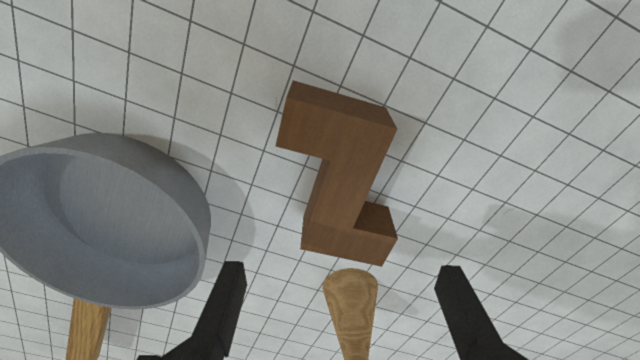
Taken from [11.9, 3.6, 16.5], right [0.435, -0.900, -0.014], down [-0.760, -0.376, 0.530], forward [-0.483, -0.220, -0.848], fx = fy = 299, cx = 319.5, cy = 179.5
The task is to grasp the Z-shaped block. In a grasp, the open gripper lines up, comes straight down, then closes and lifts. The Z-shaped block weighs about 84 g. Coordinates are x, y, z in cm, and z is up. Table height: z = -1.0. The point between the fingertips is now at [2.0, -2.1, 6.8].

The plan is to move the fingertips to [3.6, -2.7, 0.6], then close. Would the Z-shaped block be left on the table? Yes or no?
No

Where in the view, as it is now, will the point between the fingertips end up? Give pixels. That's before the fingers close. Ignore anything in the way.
[356, 182]

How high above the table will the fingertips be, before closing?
1.6 cm

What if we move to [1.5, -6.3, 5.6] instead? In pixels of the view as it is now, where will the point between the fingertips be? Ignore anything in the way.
[403, 285]

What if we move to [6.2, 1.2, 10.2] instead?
[314, 245]

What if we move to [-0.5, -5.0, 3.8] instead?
[361, 275]
